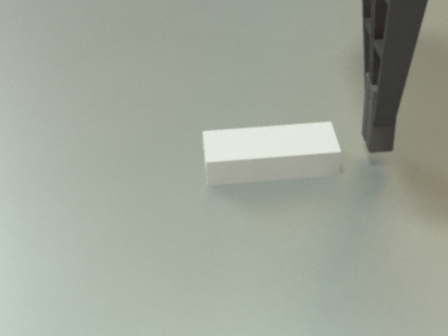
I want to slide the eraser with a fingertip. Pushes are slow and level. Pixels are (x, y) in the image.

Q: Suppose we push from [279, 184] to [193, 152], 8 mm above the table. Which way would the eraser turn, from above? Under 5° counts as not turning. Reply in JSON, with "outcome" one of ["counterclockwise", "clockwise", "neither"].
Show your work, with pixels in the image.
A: In the image, it goes mostly left.
The center of mass is at [270, 153].
The push's line passes below the center of mass.
Pushing left, below the center of mass, turns it clockwise.
Answer: {"outcome": "clockwise"}
